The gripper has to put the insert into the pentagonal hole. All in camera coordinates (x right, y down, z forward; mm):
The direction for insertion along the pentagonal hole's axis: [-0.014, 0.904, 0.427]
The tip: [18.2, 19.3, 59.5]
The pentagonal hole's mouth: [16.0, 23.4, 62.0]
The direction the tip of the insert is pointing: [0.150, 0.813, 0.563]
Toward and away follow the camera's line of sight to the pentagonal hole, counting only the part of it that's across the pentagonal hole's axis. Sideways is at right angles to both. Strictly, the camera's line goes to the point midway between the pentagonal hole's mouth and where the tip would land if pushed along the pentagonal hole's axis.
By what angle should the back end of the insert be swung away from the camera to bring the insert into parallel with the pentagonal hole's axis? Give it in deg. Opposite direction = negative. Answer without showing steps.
12

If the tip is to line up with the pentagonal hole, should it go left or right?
Left

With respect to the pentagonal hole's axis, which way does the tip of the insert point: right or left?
Right
